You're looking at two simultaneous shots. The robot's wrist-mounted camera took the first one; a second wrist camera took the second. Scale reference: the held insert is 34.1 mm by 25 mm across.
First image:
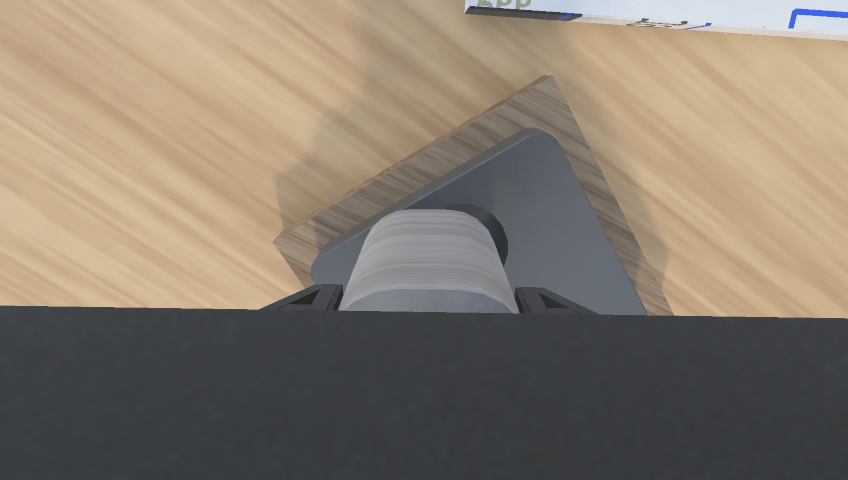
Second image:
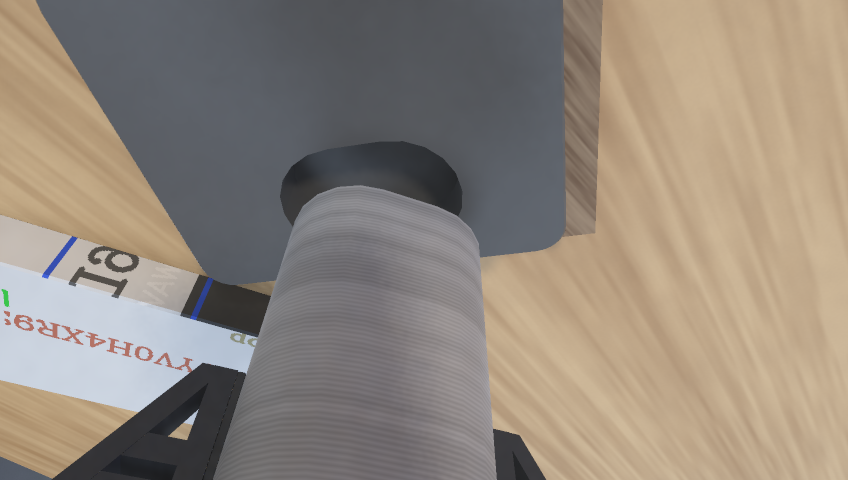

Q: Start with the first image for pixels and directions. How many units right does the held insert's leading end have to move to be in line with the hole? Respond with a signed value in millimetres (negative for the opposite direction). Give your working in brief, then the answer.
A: Tip at (429, 256), hole at (446, 256)
Gap along the axis ≈ 8.1 mm
Pushed straight in, it lands at (429, 246)
Its miss has a component of 17.1 px left
Scale that way ≈ 3.69 px/mm
Offset = 17.1 / 3.69 = 4.6 mm
Answer: 4.6
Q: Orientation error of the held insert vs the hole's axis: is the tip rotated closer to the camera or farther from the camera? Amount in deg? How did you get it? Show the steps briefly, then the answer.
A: If it were straight, the held insert would be seen about 19° from end-on
It's seen about 19° from end-on
Its tail end leans 19 - 19 = 0°
Answer: 0°
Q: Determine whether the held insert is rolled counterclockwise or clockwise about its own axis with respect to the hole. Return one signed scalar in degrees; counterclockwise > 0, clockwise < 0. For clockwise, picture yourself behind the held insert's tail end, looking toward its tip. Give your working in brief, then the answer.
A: Across its tip, its midline runs from (363, 255) to (494, 257)
Matched to the hole, that would run from (373, 287) to (486, 224)
So it's rolled about 31° clockwise
Answer: -31
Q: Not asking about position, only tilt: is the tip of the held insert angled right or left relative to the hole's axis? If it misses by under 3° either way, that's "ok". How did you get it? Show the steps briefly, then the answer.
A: Tip at (429, 256)
30 mm back along its center line: (428, 305)
If it were straight, that would be at (428, 305)
The difference has a component of 0.0 px right
At about 4.92 px/mm, that's 0.0 / 4.92 = 0.0 mm
Its tail end leans asin(0.0 / 30) = 0° that way
Answer: ok
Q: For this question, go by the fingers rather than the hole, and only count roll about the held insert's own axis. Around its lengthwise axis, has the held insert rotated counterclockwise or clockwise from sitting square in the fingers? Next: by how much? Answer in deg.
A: 0°
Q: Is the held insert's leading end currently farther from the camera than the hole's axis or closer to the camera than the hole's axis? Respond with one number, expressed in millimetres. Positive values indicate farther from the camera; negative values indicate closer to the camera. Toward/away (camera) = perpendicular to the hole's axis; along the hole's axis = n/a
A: -3.0
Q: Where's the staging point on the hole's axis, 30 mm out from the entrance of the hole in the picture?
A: (450, 301)
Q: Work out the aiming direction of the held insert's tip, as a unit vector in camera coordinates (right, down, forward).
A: [0.02, -0.29, 0.96]
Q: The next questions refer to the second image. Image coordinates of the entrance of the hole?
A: (371, 202)
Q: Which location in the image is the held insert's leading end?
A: (387, 249)
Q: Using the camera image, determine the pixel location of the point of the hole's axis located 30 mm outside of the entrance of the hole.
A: (351, 328)
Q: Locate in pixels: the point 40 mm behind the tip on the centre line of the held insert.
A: (363, 465)
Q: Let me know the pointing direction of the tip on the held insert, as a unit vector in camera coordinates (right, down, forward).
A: [0.03, -0.66, 0.75]
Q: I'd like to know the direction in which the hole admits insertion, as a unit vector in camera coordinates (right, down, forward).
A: [0.03, -0.66, 0.75]
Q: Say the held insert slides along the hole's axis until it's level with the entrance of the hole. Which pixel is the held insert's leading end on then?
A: (390, 220)
